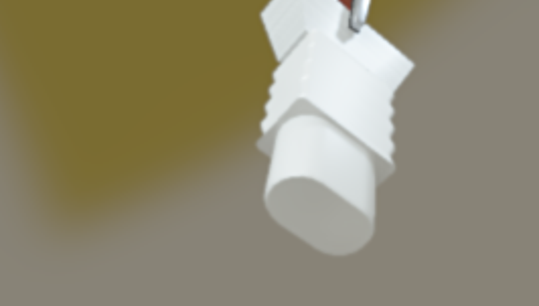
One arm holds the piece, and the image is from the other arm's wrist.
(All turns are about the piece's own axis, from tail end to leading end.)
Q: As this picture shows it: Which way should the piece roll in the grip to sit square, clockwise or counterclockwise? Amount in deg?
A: counterclockwise, 6 degrees
